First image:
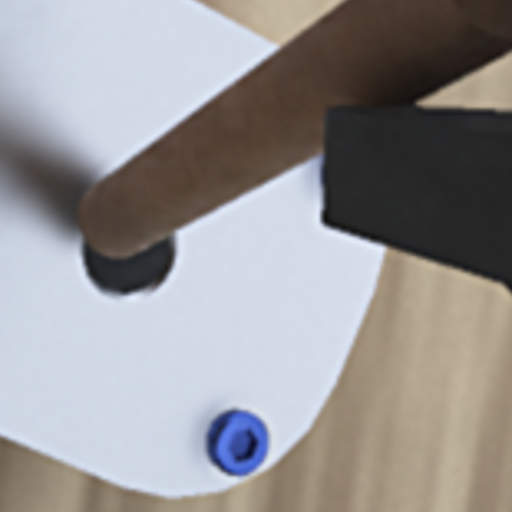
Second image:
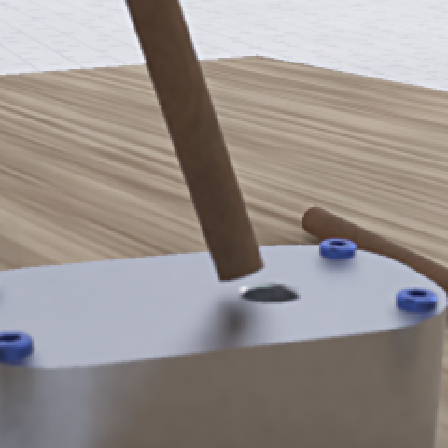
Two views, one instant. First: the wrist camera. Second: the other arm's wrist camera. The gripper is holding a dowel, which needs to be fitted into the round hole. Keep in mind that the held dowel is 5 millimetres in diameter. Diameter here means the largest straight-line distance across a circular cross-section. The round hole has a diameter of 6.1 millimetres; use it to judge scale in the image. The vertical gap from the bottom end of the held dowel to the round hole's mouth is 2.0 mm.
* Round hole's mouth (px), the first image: (129, 248)
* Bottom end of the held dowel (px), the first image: (116, 218)
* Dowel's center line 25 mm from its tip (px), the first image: (238, 140)
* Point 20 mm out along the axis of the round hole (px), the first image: (287, 299)
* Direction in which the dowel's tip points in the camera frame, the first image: [-0.22, 0.28, 0.94]
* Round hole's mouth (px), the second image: (269, 292)
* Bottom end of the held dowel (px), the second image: (241, 273)
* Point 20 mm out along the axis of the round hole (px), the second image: (274, 92)
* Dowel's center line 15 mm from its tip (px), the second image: (194, 129)
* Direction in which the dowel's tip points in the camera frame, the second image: [0.30, 0.88, 0.36]
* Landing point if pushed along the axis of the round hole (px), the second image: (241, 291)
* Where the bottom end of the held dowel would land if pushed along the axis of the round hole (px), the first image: (103, 214)
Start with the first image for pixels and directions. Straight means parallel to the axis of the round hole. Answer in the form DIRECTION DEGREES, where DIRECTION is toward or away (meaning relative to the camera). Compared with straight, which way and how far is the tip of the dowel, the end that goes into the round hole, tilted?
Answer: away 15
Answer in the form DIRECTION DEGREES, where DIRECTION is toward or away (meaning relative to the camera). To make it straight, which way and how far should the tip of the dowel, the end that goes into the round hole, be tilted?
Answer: toward 15
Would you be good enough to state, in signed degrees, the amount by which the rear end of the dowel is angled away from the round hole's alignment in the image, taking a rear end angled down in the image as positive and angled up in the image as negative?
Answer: -12°
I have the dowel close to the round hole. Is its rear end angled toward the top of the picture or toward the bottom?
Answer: Top
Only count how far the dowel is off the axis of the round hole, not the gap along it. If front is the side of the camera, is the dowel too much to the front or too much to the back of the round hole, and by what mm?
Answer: Too much to the front, 2.5 mm.
